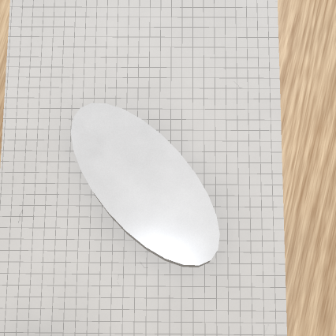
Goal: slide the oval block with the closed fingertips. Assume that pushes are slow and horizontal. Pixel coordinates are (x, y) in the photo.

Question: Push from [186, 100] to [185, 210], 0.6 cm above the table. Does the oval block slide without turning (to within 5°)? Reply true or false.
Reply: false
